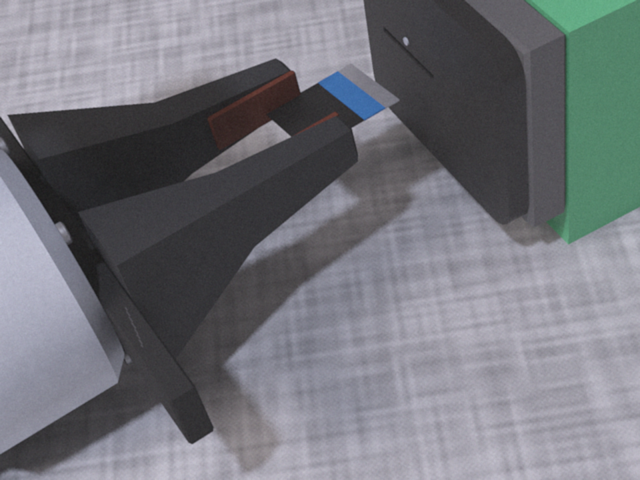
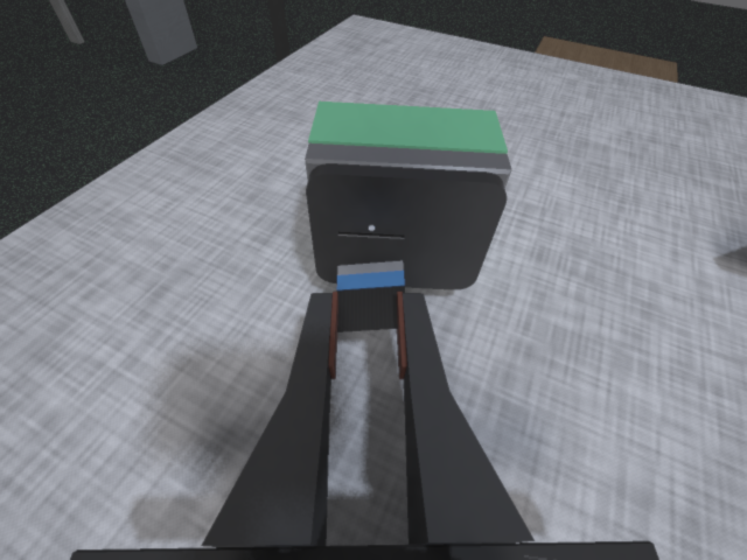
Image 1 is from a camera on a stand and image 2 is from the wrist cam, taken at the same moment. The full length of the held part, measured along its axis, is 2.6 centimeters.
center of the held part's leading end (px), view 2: [370, 263]
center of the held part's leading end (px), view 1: [374, 81]

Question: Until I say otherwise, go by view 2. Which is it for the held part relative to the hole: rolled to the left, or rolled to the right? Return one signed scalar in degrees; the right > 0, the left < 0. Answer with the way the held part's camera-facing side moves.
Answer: -8

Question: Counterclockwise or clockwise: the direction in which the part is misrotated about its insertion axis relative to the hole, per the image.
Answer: counterclockwise
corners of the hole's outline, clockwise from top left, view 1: [383, 27], [433, 75], [433, 79], [384, 31]
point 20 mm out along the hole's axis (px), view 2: [368, 279]

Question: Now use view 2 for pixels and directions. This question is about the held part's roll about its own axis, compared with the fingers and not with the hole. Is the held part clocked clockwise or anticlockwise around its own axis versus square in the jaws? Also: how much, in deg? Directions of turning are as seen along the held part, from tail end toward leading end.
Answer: 8° anticlockwise
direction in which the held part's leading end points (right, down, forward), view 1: [0.83, -0.50, 0.23]
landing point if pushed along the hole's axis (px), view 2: [371, 242]
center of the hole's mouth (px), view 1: [408, 52]
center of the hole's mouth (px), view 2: [371, 235]
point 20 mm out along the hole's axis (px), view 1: [336, 86]
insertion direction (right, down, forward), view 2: [0.04, -0.78, 0.63]

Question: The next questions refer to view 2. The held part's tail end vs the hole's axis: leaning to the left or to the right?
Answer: right

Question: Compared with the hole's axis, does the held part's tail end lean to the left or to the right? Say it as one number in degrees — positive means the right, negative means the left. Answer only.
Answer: +3
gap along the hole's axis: 10.0 mm
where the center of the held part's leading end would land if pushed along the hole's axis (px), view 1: [409, 65]
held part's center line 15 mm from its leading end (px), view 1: [323, 111]
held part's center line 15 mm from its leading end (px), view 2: [370, 300]

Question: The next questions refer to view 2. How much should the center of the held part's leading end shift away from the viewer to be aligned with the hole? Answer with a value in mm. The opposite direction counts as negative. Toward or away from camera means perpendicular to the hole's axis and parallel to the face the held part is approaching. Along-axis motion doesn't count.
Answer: -3.6

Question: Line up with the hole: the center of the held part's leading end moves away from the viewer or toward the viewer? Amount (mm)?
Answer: 3.6 mm toward

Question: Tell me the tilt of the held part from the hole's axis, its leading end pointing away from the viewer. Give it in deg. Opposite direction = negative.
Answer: -3

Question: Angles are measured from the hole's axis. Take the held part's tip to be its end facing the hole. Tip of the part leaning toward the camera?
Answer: Yes

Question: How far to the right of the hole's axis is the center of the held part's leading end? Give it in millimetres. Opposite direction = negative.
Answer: +0.3

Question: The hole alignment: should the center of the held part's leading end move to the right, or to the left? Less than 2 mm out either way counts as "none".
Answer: none

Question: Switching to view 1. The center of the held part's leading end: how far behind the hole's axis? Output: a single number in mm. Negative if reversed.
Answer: +2.3

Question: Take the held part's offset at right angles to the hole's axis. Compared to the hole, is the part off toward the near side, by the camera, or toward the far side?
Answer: Toward the far side, 2.3 mm.
